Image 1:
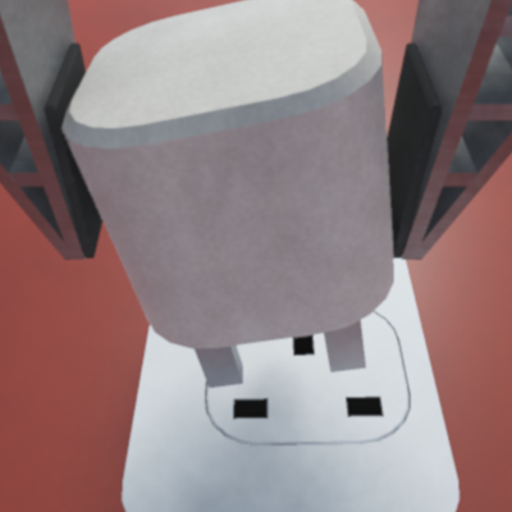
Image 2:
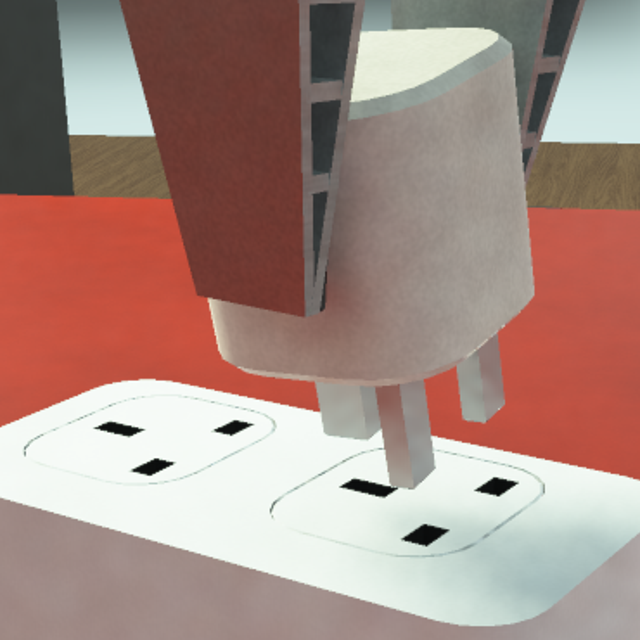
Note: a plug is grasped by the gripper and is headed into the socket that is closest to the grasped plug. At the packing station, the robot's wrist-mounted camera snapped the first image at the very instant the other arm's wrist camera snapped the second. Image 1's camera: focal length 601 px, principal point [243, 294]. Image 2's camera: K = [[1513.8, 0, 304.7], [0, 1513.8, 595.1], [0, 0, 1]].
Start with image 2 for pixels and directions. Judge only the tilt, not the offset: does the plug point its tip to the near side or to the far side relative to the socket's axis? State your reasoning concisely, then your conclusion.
If it were straight, the plug would be seen about 69° from end-on
It's seen about 65° from end-on
Its back end leans 69 - 65 = 4° to the near side, so its tip points to the far side
So: Far side

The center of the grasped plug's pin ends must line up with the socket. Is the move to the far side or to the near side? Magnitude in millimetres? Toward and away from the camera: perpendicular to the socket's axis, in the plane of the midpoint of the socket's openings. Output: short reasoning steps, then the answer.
Image 2: tip at [394, 439], socket at [409, 497]
Image 1: tip at [284, 333], socket at [304, 367]
Let g be the gap along the axis, d the offset away from image 2's camera, and s the offset to the right in image 2
s ≈ -2.2 mm
In image 2 it looks 8.8 mm out along the axis: 0.92 g + 0.39 d = 8.8
In image 1 it looks -4.0 mm across the axis (right is positive): 0.82 d + 0.57 s = -4.0
Solving: g = 11.0 mm, d = -3.3 mm
So: Far side, 3.3 mm

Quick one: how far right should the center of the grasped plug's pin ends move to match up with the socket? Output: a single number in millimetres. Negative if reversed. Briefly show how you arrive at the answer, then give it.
Tip at [394, 439], socket at [409, 497]
Gap along the axis ≈ 10.9 mm
Pushed straight in, it lands at [394, 505]
Its miss has a component of 14.3 px left
Scale that way ≈ 6.45 px/mm
Offset = 14.3 / 6.45 = 2.2 mm
So: +2.2

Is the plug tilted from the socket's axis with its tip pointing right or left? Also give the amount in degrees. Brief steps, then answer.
Tip at [394, 439]
30 mm back along its center line: [366, 248]
If it were straight, that would be at [395, 240]
The difference has a component of 28.5 px left
At about 7.06 px/mm, that's 28.5 / 7.06 = 4.0 mm
Its back end leans asin(4.0 / 30) = 8° that way, so its tip points right
So: Right, 8 deg
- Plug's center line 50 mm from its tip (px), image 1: [225, 86]
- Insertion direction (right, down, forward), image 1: [0.07, 0.69, 0.72]
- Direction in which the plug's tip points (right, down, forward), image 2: [0.16, 0.85, 0.51]
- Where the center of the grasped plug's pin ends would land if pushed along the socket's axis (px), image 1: [285, 367]

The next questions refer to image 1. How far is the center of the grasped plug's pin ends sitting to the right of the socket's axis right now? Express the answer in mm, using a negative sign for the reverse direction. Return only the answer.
-4.0

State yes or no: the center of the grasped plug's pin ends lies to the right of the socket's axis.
No

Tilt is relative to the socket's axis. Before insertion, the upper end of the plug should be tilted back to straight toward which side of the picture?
Right

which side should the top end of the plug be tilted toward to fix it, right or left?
right
